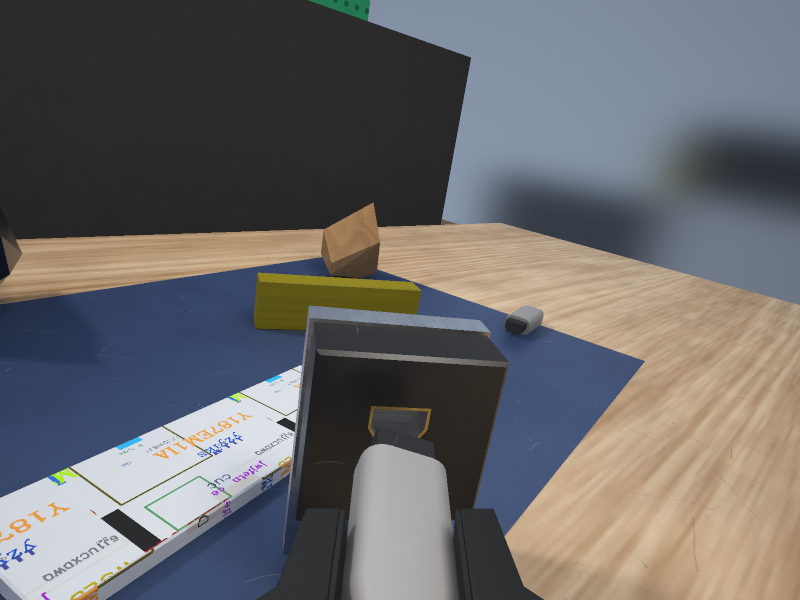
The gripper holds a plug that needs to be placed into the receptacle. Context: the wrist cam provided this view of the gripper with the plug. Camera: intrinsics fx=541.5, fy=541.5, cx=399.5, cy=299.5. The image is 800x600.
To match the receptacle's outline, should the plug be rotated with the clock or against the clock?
against
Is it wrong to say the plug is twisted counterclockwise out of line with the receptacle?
Yes
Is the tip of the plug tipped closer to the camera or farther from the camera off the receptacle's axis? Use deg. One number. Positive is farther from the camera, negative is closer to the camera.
-2
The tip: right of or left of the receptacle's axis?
Left
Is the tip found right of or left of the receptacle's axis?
Left
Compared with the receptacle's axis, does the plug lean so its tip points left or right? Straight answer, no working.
Right
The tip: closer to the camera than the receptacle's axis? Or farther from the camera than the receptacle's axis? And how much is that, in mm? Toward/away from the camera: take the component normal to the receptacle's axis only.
2 mm closer
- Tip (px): (400, 446)
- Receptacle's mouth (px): (398, 425)
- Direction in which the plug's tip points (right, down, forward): [0.00, -0.41, 0.91]
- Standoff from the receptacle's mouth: 11 mm
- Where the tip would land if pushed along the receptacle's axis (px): (391, 419)
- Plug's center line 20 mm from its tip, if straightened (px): (420, 511)
